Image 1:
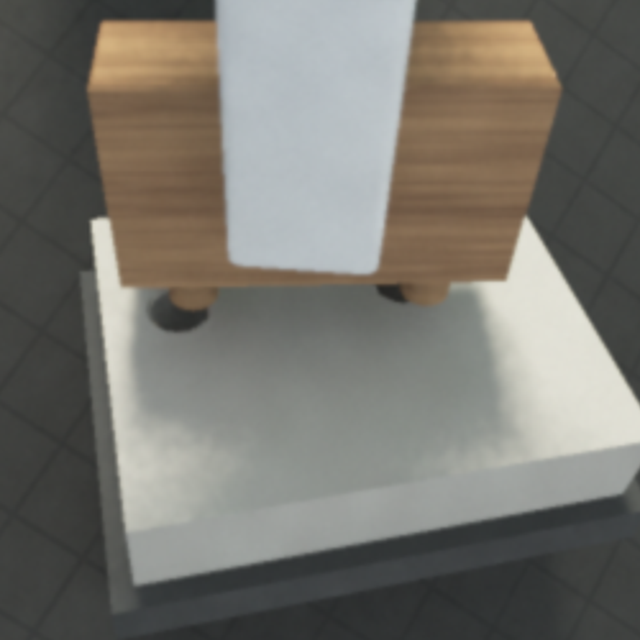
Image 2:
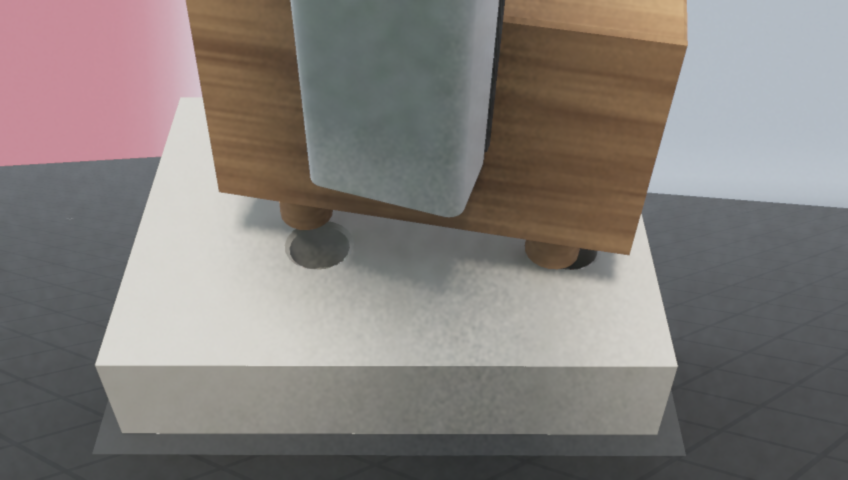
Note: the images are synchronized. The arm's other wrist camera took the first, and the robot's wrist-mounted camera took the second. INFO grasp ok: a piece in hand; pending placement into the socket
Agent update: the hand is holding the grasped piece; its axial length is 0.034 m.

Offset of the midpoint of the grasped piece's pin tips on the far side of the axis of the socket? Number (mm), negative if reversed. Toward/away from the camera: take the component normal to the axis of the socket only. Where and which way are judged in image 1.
-0.4

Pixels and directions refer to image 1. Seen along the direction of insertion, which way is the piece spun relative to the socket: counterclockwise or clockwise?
It's spun clockwise.

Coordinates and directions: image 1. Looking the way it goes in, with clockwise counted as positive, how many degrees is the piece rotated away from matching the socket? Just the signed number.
+10.3

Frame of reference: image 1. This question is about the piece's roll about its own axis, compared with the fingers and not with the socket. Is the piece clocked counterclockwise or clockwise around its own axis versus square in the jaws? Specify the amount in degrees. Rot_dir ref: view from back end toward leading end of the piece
Counterclockwise, 7.1°

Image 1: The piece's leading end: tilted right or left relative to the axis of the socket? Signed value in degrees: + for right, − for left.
2.4

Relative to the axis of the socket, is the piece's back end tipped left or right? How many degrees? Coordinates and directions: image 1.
Left, 2.4°

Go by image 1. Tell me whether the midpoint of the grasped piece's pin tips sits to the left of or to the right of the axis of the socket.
Right

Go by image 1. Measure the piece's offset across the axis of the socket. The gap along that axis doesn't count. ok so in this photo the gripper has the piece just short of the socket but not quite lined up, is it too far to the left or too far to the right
too far to the right

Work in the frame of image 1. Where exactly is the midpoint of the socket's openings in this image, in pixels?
[292, 293]

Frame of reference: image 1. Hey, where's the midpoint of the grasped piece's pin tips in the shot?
[309, 293]

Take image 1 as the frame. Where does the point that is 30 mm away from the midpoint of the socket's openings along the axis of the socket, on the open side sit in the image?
[312, 94]

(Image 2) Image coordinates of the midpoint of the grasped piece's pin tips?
[427, 233]

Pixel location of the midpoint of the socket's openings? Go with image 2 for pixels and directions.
[443, 244]

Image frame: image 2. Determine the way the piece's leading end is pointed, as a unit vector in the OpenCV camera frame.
[-0.03, 0.70, 0.72]

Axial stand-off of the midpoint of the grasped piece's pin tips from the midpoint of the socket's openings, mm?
0.8 mm

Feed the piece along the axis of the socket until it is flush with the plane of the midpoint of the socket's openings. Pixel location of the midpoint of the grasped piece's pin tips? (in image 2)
[427, 238]

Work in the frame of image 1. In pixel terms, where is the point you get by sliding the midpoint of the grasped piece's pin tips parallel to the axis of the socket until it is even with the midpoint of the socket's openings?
[309, 297]

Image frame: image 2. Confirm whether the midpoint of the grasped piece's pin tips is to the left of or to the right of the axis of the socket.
Left

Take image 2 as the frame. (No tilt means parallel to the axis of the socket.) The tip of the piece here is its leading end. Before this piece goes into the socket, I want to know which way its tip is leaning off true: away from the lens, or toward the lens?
Away from the lens

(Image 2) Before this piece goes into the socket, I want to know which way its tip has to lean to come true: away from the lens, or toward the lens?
Toward the lens
